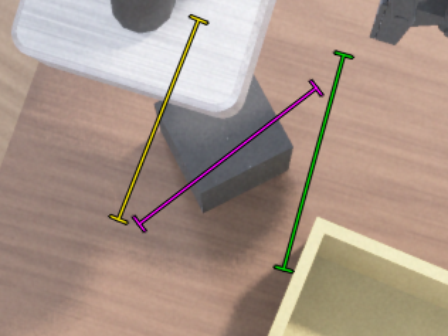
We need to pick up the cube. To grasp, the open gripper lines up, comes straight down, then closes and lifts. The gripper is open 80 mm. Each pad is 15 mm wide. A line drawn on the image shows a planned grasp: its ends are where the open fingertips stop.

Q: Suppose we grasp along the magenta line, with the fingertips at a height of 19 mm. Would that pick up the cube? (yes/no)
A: yes
